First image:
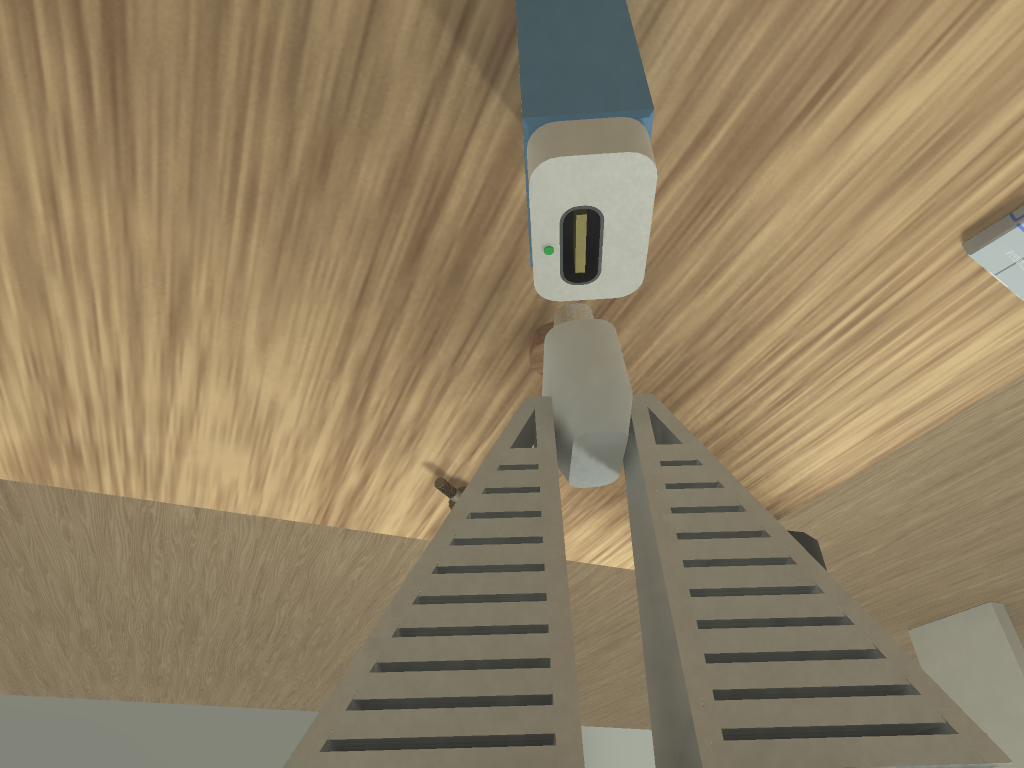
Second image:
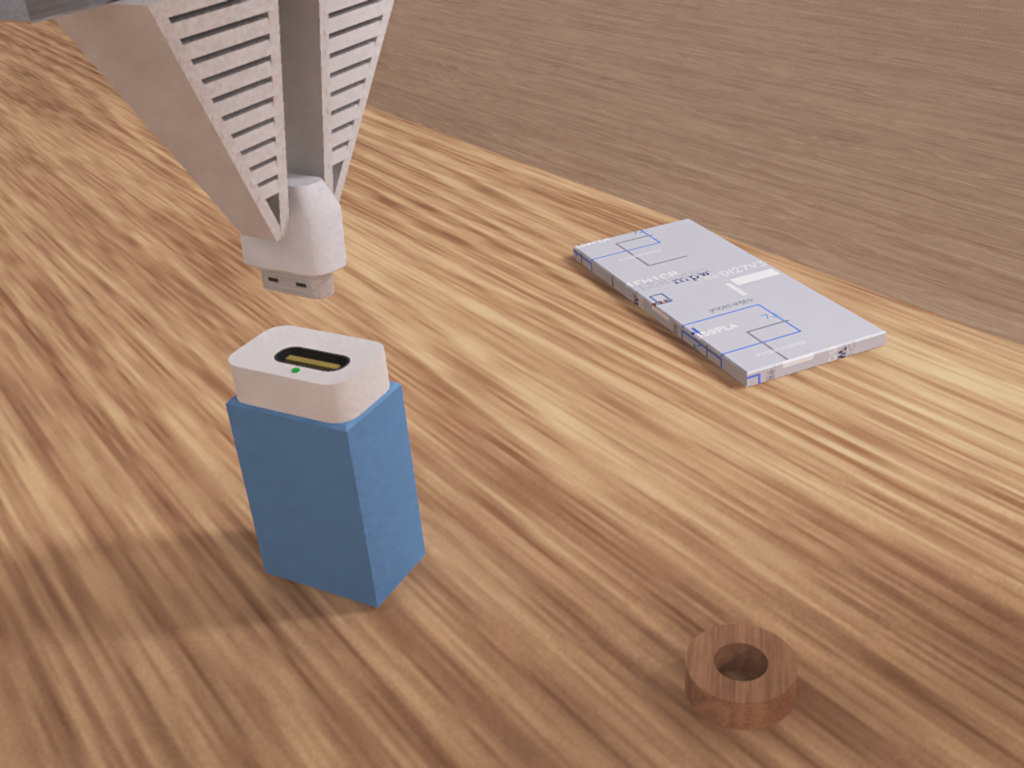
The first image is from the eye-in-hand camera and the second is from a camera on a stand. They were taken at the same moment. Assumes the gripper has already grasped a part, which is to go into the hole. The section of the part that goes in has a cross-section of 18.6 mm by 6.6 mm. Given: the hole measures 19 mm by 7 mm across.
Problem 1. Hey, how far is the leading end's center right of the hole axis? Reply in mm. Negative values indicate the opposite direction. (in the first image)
-3.8
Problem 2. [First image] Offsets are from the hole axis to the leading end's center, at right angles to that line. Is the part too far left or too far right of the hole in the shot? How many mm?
Left, 3.8 mm
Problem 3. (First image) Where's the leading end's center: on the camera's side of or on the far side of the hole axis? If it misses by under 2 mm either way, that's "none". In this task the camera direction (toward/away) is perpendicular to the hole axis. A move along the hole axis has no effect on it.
Far side
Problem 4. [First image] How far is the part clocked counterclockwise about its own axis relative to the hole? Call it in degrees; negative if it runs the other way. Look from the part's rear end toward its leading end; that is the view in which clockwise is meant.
-3
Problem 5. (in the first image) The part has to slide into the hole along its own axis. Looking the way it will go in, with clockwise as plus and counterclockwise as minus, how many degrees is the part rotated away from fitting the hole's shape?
+3°
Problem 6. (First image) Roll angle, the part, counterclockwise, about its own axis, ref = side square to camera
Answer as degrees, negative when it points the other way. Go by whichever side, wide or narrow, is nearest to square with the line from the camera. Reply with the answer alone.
-11
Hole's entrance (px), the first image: (581, 247)
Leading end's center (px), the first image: (570, 338)
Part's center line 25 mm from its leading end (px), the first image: (596, 457)
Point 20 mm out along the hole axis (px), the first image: (590, 325)
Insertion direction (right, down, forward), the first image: [-0.02, -0.81, 0.59]
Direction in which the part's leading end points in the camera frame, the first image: [-0.11, -0.80, 0.60]
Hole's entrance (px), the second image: (311, 358)
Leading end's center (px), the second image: (298, 289)
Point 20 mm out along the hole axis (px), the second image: (297, 282)
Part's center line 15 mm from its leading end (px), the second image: (290, 226)
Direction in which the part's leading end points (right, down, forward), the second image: [0.04, 0.90, 0.42]
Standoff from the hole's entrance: 20.2 mm
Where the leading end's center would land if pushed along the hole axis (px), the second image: (312, 367)
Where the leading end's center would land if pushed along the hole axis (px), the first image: (563, 260)
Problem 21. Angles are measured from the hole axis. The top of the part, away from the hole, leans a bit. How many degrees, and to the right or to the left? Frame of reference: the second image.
3° to the right
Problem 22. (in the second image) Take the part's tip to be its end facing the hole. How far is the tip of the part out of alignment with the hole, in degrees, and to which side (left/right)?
3 degrees, left
